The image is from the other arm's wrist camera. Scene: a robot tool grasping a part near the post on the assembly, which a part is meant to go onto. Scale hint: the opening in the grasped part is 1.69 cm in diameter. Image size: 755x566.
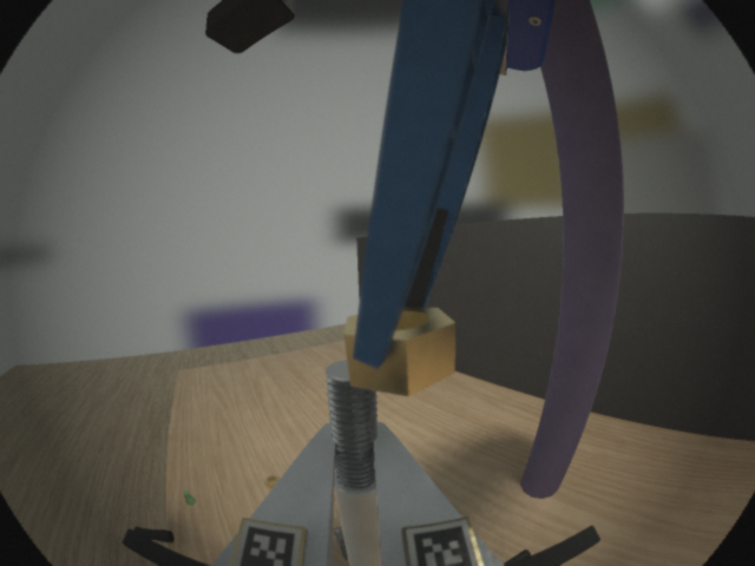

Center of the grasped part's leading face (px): (399, 368)
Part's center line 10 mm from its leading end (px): (397, 333)
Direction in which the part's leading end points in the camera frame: [0.08, 0.99, 0.15]
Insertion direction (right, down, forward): [0.01, 0.99, 0.11]
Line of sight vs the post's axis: 65.8°
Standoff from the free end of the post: 3.9 mm
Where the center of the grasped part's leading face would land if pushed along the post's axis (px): (399, 381)
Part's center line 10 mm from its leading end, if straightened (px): (400, 332)
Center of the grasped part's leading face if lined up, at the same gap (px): (350, 356)
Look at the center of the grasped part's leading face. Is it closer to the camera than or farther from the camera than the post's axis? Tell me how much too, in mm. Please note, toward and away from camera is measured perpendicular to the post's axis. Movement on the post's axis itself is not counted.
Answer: Closer, 9.0 mm
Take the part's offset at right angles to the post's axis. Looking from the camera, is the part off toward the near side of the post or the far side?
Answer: Near side
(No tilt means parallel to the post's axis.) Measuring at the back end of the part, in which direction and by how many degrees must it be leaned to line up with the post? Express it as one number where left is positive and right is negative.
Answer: -4.1°
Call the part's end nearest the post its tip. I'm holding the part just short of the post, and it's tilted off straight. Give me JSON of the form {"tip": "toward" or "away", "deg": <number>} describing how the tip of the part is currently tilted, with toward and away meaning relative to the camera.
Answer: {"tip": "away", "deg": 2.2}
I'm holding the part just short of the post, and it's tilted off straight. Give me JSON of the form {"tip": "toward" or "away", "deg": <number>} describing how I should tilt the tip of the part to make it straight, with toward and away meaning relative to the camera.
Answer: {"tip": "toward", "deg": 2.2}
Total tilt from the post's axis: 4.6°
